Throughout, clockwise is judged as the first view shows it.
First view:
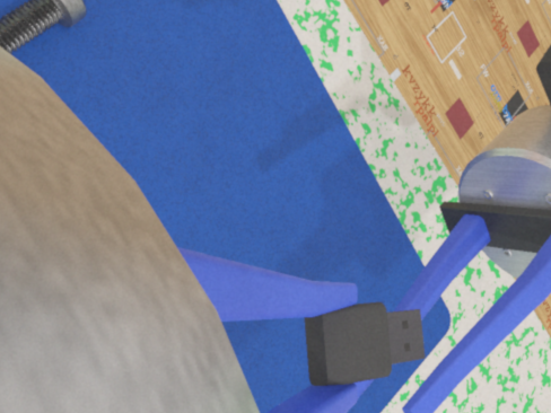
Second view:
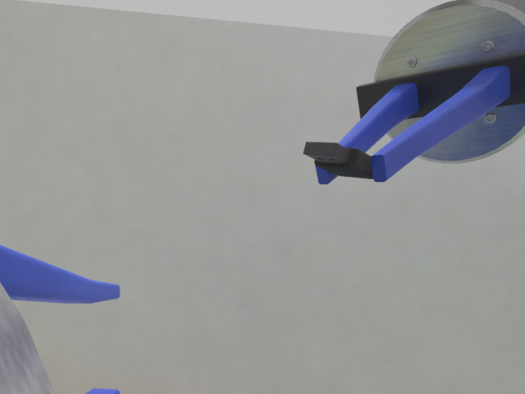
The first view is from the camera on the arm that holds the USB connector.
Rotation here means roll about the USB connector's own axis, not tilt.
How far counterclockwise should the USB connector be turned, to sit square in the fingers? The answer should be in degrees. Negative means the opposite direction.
-8
